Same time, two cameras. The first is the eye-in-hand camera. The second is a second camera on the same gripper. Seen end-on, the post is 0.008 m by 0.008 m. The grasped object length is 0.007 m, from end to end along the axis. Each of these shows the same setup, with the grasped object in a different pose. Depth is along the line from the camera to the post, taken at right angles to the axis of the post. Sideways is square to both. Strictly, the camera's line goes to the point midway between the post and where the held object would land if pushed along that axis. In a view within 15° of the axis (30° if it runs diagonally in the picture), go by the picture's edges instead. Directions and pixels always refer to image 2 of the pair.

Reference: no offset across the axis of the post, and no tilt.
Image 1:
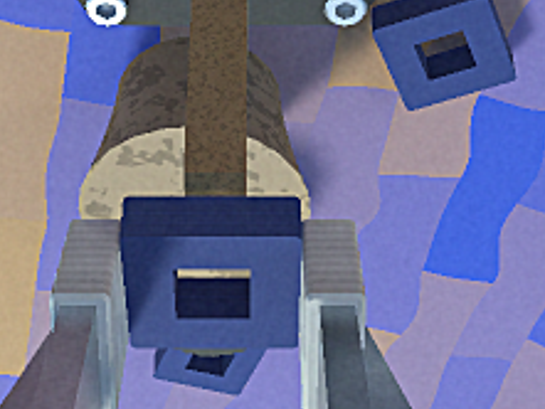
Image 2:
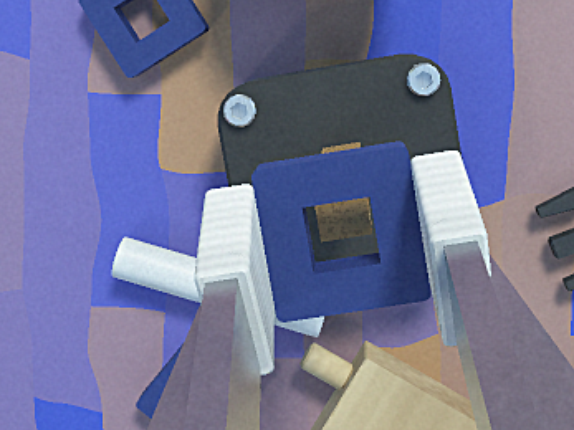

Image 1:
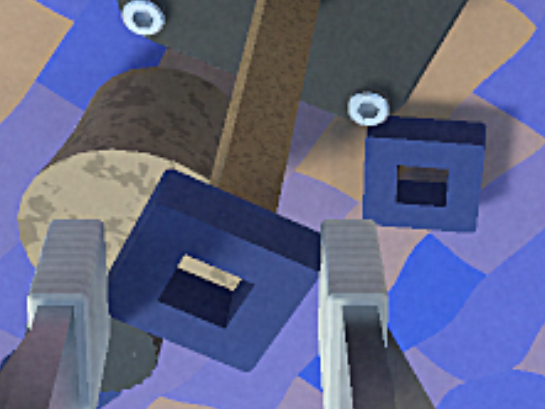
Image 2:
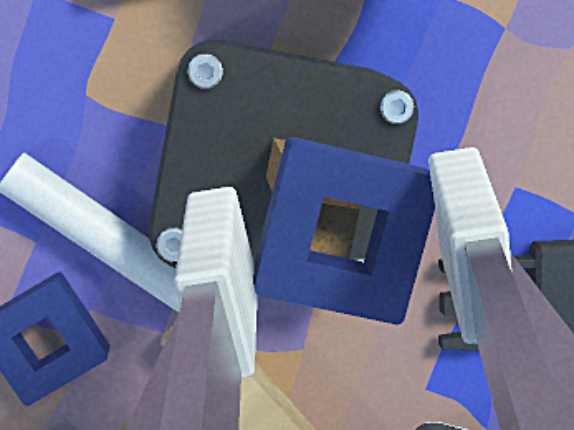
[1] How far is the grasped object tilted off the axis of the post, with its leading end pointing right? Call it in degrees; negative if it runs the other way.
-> 0.0

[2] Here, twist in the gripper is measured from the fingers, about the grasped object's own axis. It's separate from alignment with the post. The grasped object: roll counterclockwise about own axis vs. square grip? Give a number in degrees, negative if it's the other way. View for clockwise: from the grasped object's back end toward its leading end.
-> -24.2

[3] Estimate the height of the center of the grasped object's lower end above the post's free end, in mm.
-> 1.1
